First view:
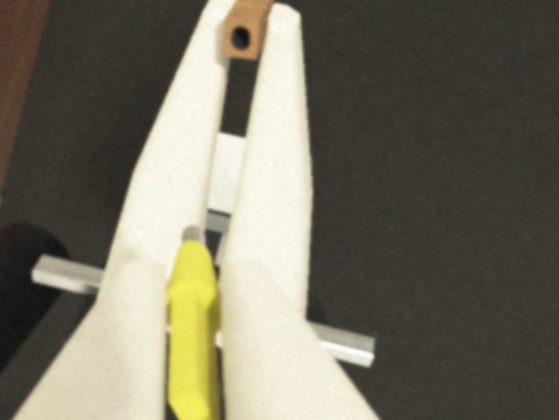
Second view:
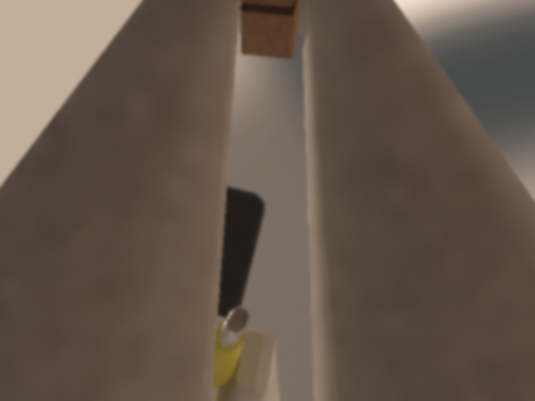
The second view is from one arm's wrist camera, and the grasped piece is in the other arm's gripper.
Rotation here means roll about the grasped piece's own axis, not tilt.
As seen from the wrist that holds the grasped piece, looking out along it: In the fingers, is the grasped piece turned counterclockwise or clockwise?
counterclockwise

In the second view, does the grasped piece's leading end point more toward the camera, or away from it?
toward

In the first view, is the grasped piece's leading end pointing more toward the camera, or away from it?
away
